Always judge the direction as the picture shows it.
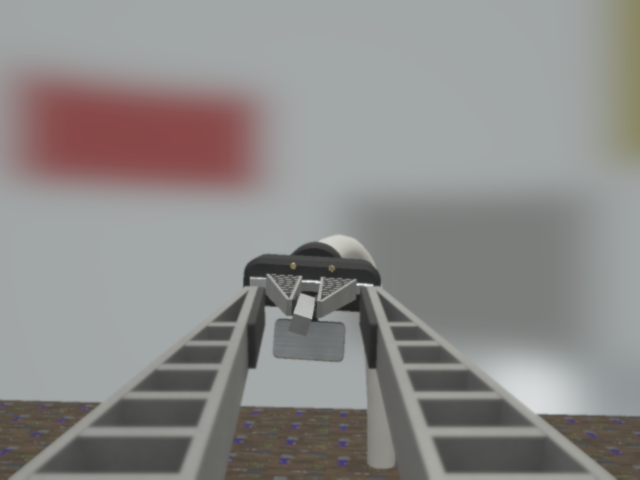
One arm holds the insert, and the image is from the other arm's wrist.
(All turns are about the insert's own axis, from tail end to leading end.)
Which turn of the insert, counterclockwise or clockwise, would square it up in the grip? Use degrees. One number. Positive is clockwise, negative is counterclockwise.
-14
